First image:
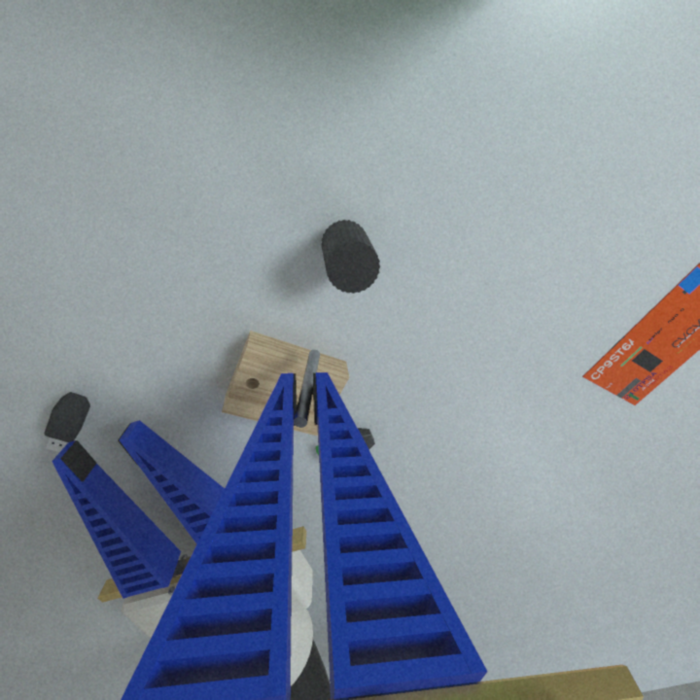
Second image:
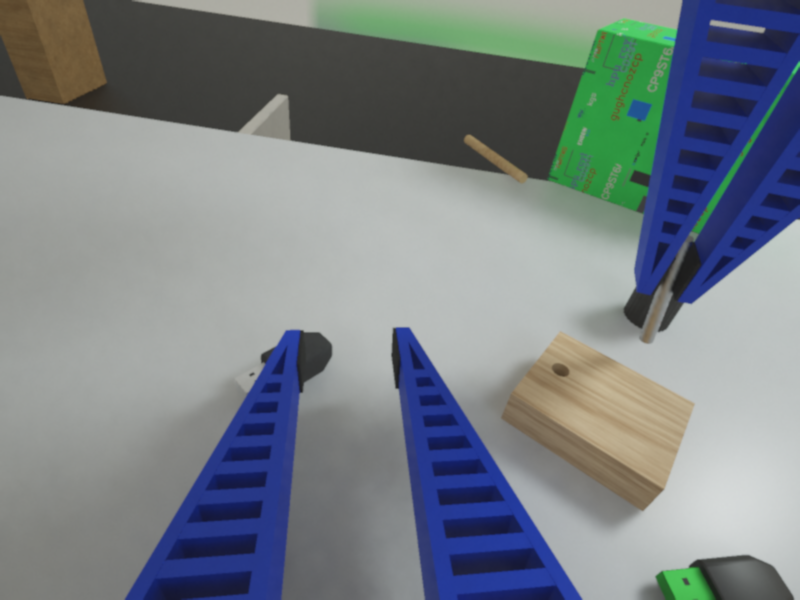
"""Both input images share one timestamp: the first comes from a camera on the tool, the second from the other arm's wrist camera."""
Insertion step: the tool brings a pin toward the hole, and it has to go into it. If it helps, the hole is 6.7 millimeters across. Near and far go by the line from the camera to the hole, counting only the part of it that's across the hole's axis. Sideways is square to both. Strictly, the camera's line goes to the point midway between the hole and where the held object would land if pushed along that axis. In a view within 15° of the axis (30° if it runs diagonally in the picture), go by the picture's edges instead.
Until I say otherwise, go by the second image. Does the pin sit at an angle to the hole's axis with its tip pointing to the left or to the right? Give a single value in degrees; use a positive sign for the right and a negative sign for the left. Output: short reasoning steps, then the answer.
Tip at (646, 339)
30 mm back along its center line: (670, 276)
If it were straight, that would be at (684, 279)
The difference has a component of 14.1 px to the left
At about 3.21 px/mm, that's 14.1 / 3.21 = 4.4 mm
Its rear end leans asin(4.4 / 30) = 8° that way, so its tip points to the right
Answer: +8
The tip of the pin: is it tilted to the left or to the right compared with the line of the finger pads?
right
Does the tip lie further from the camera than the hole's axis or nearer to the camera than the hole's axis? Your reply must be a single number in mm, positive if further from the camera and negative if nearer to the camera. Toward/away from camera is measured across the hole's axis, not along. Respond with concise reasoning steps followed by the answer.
The second image: tip at (646, 339), hole at (560, 369)
The first image: tip at (314, 354), hole at (252, 383)
Let g be the gap along the axis, d the offset away from the second image's camera, and s the offset to the right in the second image
s ≈ 20.7 mm
In the second image it looks 25.3 mm out along the axis: 0.73 g + 0.68 d - 0.05 s = 25.3
In the first image it looks -16.6 mm out along the axis: 0.61 g - 0.78 d + 0.14 s = -16.6
Solving: g = 7.4 mm, d = 30.8 mm
Answer: +30.8
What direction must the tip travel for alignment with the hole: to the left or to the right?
left
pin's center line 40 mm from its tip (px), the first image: (302, 411)
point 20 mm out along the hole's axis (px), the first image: (248, 410)
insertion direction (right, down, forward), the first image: [-0.12, -0.54, 0.83]
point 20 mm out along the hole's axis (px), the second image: (579, 332)
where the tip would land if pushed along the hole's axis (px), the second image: (638, 352)
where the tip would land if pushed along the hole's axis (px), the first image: (313, 345)
